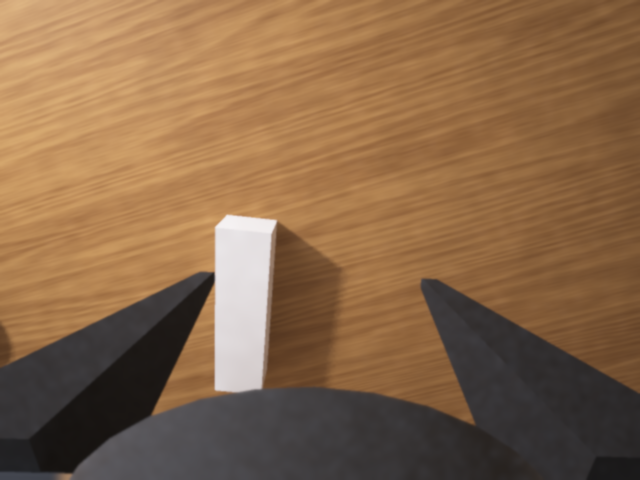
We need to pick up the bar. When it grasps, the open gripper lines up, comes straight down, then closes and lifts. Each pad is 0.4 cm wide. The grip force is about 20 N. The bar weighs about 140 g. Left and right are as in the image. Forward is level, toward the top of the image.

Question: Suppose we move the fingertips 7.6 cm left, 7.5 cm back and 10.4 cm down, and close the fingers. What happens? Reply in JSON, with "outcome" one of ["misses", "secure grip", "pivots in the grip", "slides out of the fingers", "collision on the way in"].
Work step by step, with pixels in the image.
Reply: Open fingertips: (170, 301) and (280, 305)
Their height above the table: 0.8 cm
Way in: clear.
The fingers overlap it by 2.1 cm from their tips.
Width at the pads: 3.7 cm
Once gripped, the pads press on it head-on.
Weight: about 140 g
Center of mass: (244, 308), 0.1 cm horizontally from the middle of where it's gripped
The pads can hold that.
Answer: {"outcome": "secure grip"}
